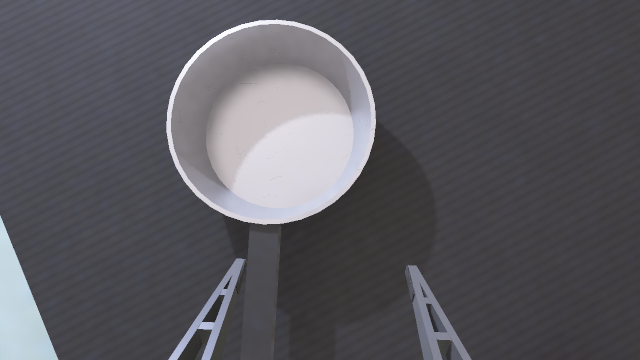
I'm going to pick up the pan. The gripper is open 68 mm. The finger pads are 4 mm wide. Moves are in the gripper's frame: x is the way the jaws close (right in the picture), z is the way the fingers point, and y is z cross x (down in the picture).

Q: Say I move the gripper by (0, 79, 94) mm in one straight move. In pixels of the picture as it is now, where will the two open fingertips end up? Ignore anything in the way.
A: (284, 241) and (369, 244)

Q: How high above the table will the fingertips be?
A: 29 mm

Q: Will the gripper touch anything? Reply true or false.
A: true

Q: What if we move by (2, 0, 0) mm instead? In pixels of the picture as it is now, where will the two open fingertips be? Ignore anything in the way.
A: (250, 262) and (409, 268)

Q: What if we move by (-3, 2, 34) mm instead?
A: (256, 214) and (387, 219)

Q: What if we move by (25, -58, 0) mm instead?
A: (301, 144) and (510, 150)

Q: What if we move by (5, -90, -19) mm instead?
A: (205, 56) and (506, 63)
